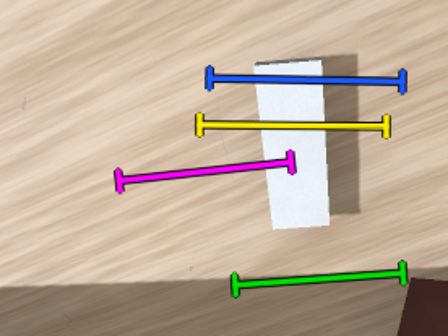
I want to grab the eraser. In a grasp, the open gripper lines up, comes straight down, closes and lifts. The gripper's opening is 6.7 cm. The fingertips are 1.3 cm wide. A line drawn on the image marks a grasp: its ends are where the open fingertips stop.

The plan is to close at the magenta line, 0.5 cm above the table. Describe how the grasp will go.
A finger hits the eraser on the way in.
